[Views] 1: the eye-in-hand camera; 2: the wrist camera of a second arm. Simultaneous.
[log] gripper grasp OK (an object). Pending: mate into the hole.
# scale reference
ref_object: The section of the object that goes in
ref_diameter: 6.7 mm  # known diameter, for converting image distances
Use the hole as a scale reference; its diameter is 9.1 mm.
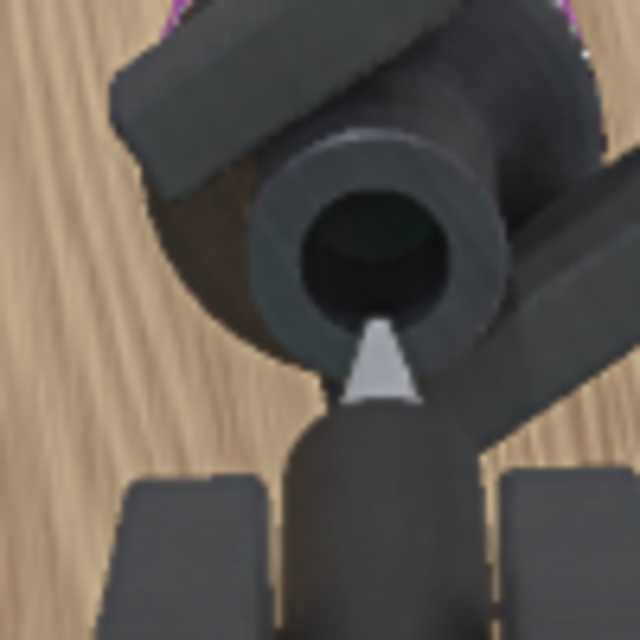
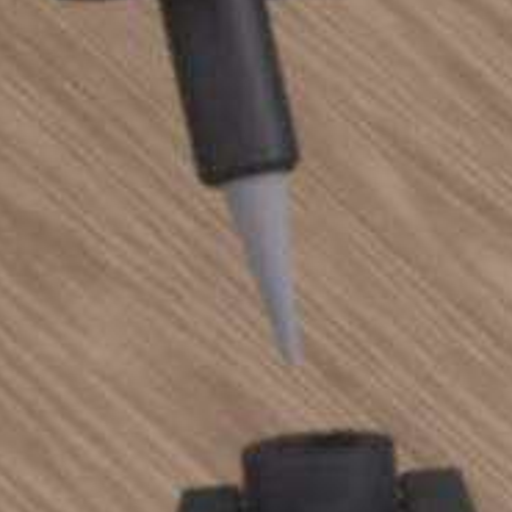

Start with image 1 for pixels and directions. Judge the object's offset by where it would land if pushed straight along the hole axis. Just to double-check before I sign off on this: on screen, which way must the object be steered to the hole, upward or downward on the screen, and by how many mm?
Upward, 2 mm
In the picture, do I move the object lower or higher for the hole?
Move it higher in the picture.
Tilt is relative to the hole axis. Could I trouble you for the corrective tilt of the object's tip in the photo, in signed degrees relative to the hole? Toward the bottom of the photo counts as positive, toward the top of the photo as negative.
+10°
